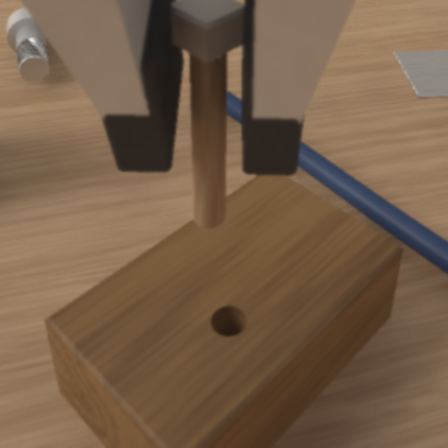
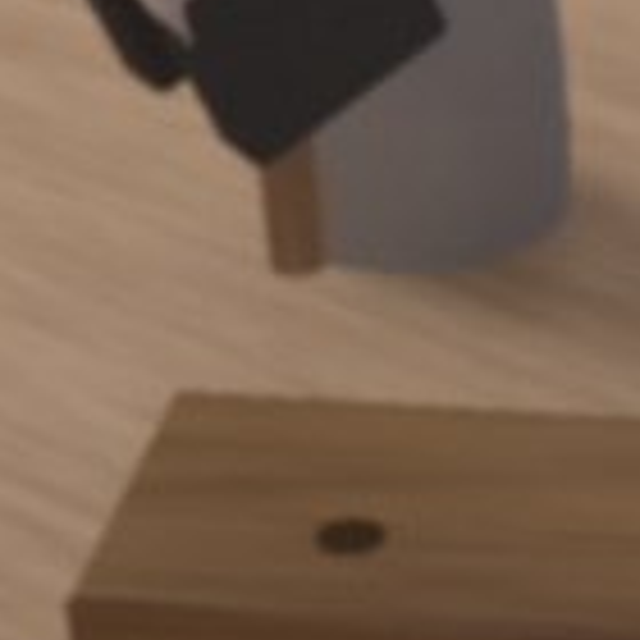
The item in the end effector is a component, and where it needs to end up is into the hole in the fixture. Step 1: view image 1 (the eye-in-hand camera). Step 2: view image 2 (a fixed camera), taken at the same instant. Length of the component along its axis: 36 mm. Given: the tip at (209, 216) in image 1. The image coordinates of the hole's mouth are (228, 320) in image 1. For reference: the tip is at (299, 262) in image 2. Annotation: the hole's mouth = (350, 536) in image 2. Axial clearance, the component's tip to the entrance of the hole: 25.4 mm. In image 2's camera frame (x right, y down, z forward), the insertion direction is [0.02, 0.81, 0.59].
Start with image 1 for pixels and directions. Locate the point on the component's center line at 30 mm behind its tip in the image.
(208, 48)

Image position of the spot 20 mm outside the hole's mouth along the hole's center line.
(228, 236)

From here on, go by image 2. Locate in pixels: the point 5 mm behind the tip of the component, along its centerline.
(292, 208)

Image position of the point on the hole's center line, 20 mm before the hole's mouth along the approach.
(334, 330)

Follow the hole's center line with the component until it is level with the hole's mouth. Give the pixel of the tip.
(321, 526)

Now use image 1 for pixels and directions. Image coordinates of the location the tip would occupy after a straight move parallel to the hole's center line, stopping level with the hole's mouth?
(211, 326)

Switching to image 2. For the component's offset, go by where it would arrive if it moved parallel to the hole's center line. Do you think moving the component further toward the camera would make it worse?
No

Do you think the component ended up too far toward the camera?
No

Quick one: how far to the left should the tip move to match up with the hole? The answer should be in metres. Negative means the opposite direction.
-0.0024
